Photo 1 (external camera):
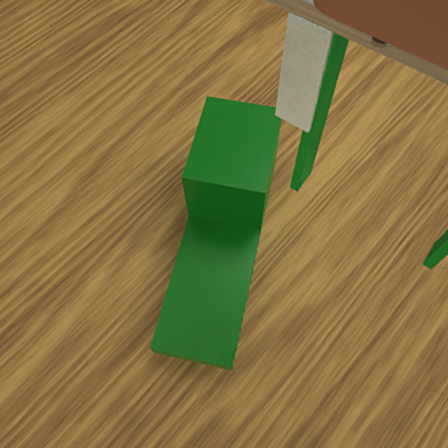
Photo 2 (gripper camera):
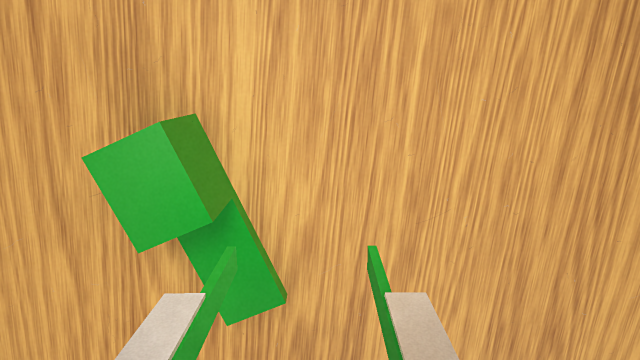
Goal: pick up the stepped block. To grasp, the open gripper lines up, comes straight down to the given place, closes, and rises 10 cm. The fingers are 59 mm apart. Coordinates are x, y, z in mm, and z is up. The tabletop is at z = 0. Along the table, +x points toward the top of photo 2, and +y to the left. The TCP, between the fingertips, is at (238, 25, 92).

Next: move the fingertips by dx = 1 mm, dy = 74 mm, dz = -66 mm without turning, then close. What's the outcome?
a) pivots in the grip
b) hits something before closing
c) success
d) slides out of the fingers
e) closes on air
c

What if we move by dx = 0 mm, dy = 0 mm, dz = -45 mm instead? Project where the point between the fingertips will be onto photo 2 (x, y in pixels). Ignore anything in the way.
(306, 222)

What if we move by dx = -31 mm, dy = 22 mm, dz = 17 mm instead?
(249, 341)

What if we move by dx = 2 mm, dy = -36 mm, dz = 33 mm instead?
(395, 292)

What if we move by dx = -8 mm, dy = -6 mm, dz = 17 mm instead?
(313, 293)

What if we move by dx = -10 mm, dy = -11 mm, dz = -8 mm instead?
(326, 270)

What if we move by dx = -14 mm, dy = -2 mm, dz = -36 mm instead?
(310, 251)

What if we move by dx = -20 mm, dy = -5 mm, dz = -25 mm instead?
(313, 271)

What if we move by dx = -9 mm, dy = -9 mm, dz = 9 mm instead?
(321, 286)
